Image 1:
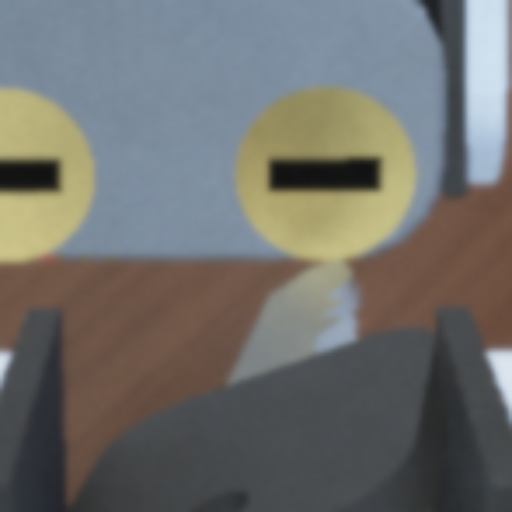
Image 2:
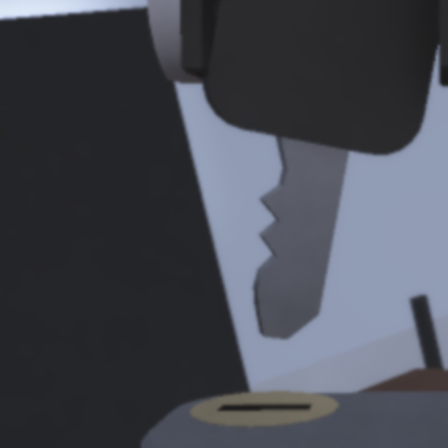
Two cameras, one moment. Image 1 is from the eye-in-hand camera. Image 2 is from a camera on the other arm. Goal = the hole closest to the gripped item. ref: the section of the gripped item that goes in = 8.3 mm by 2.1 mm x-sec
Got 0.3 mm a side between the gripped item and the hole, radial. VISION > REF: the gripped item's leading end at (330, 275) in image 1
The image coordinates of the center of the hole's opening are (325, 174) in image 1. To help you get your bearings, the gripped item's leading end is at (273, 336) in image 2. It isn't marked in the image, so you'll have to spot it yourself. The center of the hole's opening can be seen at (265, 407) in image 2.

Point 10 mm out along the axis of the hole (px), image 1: (331, 215)
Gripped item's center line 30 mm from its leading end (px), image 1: (258, 459)
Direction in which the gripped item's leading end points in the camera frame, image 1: [0.20, -0.19, 0.96]
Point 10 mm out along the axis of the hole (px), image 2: (263, 306)
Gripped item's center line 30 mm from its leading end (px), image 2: (325, 50)
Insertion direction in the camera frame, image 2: [0.01, 1.00, 0.06]
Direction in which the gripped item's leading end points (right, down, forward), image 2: [-0.19, 0.98, 0.05]
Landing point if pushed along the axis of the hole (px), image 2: (274, 393)
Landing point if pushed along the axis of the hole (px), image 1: (326, 248)

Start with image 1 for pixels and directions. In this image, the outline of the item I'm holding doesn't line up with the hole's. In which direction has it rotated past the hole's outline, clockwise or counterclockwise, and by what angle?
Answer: Counterclockwise, 24°.

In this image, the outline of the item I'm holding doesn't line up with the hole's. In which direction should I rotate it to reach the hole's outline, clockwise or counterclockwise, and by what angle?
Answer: Clockwise, 24°.

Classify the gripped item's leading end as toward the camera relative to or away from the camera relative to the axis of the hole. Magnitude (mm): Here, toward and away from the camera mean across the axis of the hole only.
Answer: Away, 6.1 mm

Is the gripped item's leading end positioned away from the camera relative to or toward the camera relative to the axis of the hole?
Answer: Away

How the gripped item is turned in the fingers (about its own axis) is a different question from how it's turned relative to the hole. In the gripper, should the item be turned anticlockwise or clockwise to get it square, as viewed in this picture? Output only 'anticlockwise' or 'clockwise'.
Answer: clockwise

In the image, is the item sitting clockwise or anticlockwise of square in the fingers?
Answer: anticlockwise

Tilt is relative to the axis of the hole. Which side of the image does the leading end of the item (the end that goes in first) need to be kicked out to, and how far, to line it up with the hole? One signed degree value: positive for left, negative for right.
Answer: 11°

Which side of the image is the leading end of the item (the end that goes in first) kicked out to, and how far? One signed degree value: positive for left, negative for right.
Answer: -11°

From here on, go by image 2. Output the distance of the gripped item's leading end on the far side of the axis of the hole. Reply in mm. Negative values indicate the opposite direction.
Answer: 6.1

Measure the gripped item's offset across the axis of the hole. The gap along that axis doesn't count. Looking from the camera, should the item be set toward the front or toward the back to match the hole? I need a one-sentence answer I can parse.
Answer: It should be set toward the front.
